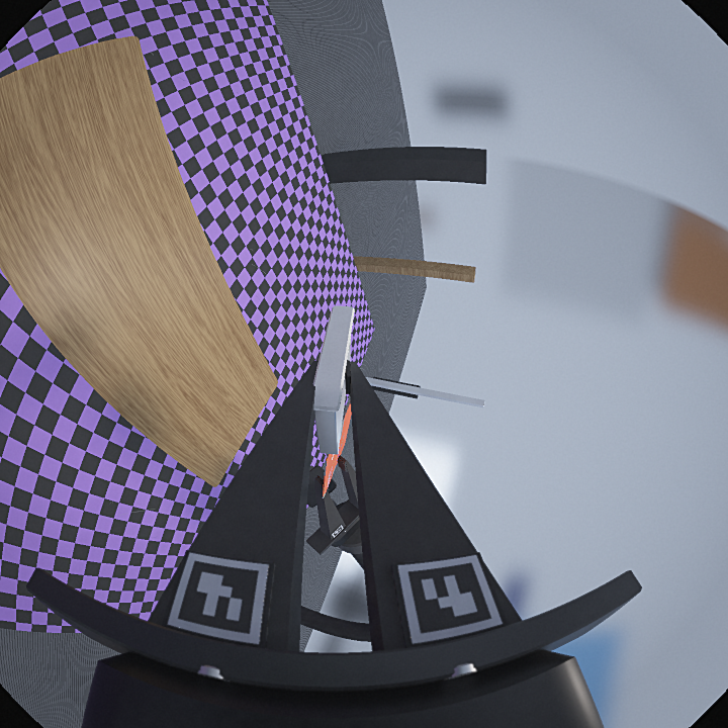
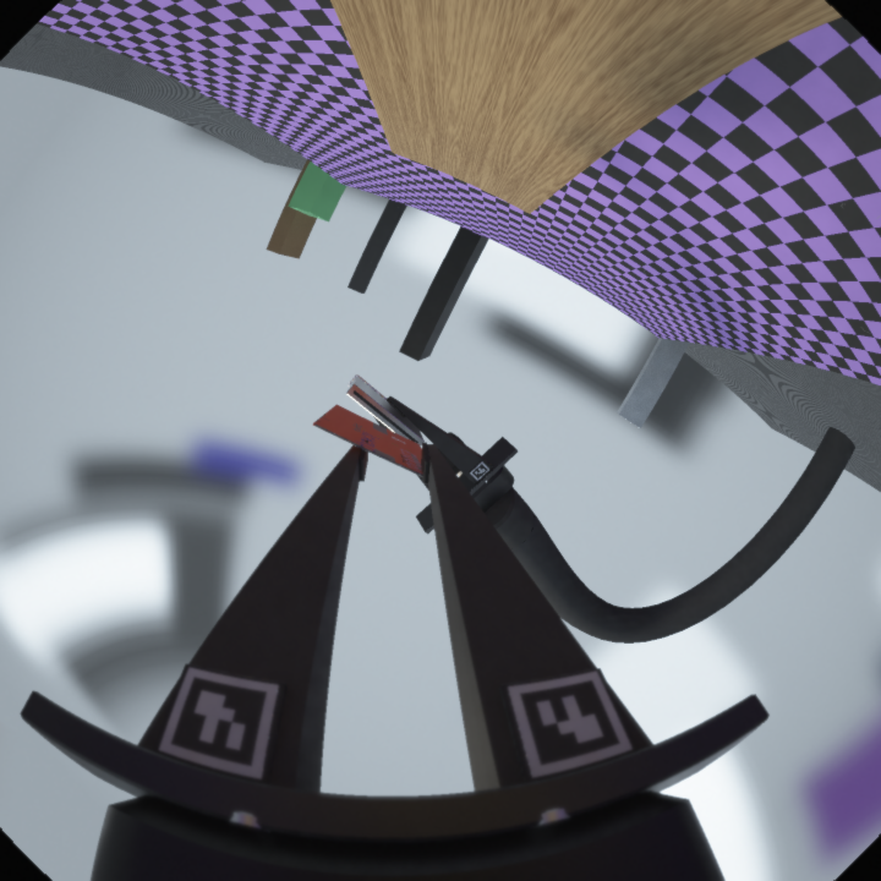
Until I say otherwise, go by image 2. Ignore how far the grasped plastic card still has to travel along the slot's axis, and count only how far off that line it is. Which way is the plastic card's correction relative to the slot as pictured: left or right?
Right

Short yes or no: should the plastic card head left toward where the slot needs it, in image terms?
No

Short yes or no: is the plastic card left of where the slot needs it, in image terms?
Yes

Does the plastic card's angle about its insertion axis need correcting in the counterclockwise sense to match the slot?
No.

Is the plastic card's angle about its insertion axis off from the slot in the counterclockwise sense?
Yes.

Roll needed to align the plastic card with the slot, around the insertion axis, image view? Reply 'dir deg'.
cw 13

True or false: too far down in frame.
False

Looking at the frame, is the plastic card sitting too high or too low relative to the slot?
Too high

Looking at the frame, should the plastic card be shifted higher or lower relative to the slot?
Lower

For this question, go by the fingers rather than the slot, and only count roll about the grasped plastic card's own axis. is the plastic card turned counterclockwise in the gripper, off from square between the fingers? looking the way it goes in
no

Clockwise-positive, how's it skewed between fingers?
+24°

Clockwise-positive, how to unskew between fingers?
-24°

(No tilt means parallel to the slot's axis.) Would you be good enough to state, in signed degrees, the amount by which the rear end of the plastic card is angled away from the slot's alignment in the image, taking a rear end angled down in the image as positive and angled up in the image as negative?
-7°

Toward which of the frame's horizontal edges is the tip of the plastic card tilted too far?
Toward the bottom edge
